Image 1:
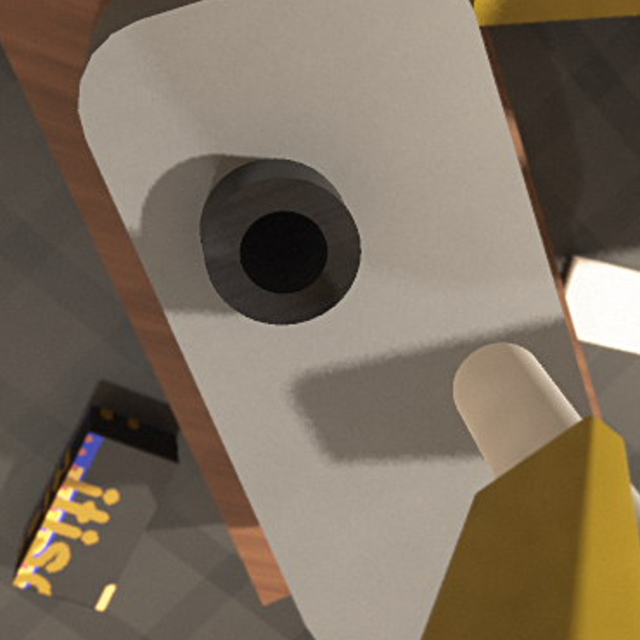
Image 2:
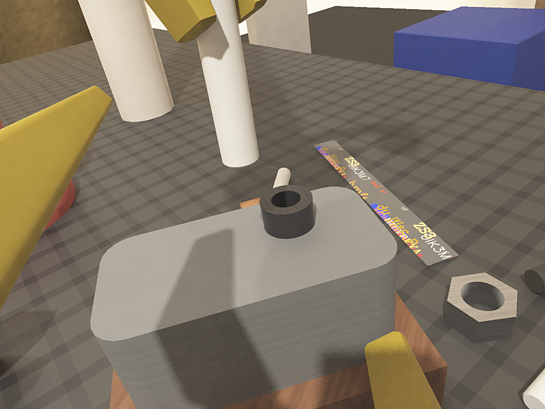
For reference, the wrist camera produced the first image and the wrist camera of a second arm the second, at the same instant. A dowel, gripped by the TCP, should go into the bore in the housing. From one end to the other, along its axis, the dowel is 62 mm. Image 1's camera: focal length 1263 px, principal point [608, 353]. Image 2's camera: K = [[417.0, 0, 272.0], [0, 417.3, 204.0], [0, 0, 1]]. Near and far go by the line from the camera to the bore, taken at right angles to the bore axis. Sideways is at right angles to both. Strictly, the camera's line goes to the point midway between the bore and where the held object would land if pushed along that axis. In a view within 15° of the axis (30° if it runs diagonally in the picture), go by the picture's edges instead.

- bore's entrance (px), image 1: [284, 252]
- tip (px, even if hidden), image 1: [496, 384]
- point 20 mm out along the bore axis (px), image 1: [305, 309]
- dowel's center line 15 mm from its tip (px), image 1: [534, 442]
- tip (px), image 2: [241, 160]
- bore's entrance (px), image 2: [285, 198]
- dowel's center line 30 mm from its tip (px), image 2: [218, 38]
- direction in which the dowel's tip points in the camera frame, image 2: [0.12, 0.84, 0.53]
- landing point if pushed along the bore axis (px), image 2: [256, 236]
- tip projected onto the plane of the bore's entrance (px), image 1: [444, 307]

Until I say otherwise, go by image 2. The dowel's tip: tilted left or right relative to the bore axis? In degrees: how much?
left, 1 degree

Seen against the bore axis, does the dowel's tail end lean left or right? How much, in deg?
right, 1 degree

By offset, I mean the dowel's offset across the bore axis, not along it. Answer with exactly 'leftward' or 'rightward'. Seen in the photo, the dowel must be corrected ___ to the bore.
rightward

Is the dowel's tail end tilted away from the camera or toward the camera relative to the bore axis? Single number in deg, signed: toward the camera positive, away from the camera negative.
-1

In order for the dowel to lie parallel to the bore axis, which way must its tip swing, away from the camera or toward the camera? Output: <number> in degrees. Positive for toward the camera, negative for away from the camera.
-1

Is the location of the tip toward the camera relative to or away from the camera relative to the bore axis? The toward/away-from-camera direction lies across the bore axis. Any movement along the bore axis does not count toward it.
toward
